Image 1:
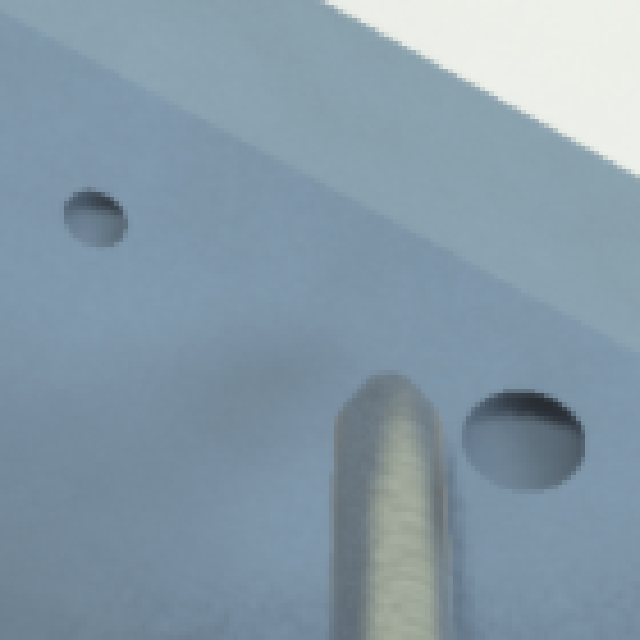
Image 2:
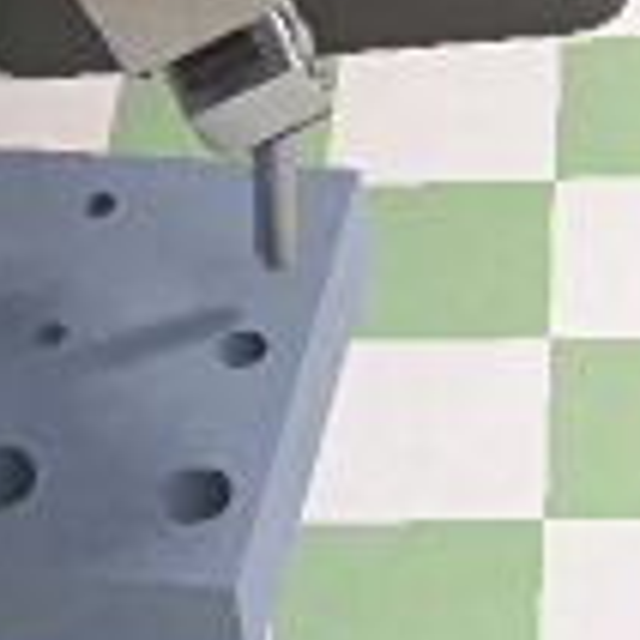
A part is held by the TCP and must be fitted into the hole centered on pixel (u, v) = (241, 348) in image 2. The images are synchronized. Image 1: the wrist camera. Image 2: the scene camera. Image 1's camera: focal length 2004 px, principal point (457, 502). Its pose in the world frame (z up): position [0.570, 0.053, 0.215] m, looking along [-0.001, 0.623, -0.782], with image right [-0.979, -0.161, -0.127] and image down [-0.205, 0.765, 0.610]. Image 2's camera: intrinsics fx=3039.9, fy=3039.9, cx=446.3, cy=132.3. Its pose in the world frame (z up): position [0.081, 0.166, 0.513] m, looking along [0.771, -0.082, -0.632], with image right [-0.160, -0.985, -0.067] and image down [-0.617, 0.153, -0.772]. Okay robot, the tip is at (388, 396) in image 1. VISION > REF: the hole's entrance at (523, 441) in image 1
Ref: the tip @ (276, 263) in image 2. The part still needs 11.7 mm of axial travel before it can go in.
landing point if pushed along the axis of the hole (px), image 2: (281, 303)
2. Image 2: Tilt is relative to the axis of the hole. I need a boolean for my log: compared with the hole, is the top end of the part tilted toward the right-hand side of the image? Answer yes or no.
yes
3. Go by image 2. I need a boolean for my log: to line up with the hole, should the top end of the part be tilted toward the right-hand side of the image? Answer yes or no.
no
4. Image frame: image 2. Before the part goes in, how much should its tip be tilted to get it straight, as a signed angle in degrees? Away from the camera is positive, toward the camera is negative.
-9°
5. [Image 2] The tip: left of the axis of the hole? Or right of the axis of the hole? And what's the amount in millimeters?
10.2 mm right
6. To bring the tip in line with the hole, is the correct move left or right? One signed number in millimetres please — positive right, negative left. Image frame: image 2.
-10.2
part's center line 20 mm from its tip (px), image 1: (389, 537)
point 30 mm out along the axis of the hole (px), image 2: (225, 244)
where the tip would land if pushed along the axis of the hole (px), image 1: (408, 322)
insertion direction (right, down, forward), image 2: [0.07, 0.77, 0.63]
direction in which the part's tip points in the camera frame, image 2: [-0.02, 0.68, 0.74]
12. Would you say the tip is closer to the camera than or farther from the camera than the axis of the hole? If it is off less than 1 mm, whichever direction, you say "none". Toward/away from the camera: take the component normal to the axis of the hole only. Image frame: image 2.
farther
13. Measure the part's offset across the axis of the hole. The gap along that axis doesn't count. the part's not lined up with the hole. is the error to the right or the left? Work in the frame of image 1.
to the left
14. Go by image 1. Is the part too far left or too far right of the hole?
left
